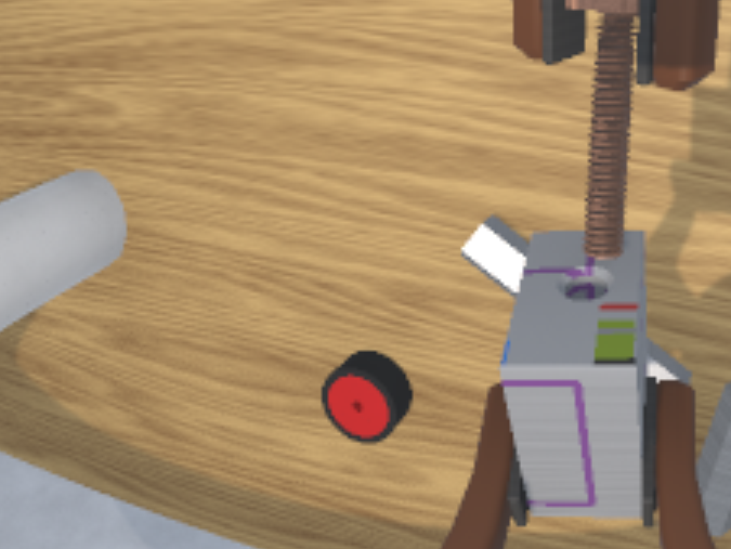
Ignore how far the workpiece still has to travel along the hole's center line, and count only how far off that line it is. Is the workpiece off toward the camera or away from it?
away
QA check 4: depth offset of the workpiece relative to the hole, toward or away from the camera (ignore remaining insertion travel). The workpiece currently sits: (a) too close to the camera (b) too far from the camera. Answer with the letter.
b
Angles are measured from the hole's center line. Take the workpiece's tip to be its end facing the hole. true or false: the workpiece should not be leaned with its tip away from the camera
false
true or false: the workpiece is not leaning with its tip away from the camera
true
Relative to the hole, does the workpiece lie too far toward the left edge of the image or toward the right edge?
It lies too far toward the right edge.
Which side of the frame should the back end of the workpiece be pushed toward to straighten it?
Left
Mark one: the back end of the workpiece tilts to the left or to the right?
right
